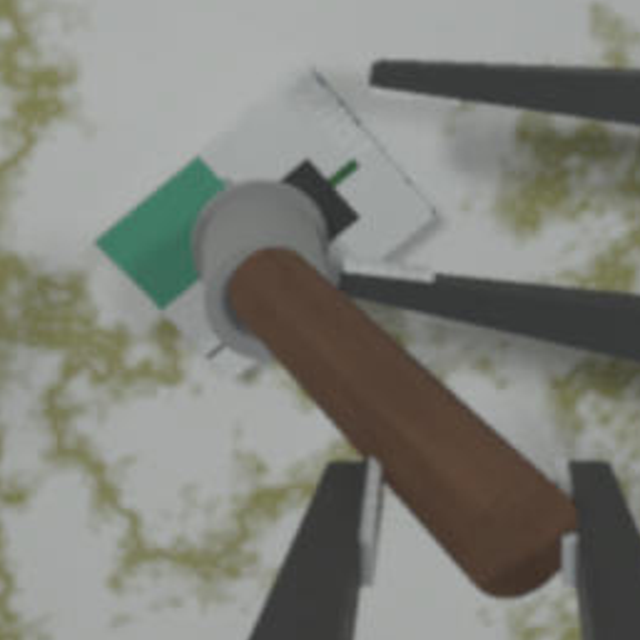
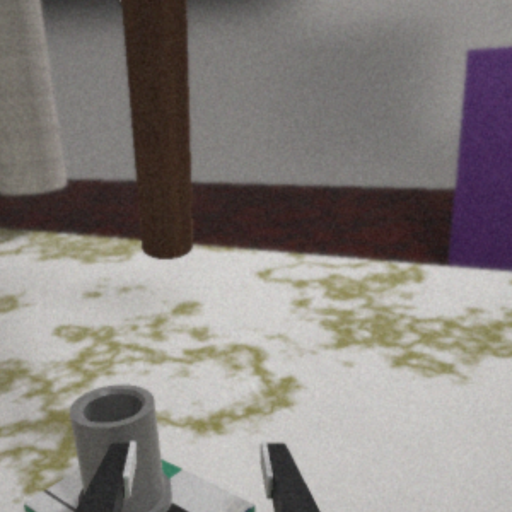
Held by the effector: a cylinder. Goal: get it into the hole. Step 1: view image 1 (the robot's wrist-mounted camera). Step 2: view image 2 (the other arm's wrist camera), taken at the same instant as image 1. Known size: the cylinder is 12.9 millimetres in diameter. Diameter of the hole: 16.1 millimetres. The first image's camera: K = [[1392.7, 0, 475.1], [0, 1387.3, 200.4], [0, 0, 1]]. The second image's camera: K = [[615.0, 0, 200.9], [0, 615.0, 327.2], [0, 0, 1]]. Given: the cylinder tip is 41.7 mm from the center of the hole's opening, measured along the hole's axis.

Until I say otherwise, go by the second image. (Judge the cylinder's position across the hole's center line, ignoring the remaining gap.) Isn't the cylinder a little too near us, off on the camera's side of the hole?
No
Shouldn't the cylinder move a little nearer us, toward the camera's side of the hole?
Yes
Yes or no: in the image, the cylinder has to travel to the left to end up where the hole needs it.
Yes
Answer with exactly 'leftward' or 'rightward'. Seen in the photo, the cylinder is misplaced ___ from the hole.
rightward
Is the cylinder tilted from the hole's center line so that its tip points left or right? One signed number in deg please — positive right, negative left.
-1
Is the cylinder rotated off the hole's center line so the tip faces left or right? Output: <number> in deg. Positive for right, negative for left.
-1
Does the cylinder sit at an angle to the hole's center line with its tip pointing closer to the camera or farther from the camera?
farther
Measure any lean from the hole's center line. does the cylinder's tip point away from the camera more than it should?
yes
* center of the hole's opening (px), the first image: (269, 302)
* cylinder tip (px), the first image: (271, 287)
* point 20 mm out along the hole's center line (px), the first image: (276, 347)
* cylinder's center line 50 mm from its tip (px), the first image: (408, 426)
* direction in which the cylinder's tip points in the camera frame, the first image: [-0.44, -0.27, 0.85]
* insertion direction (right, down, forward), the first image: [-0.20, -0.31, 0.93]
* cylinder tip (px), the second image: (167, 246)
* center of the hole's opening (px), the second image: (112, 404)
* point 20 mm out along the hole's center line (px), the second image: (102, 337)
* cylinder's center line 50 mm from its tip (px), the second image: (155, 29)
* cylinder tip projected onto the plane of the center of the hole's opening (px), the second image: (181, 392)
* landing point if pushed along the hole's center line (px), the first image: (257, 201)
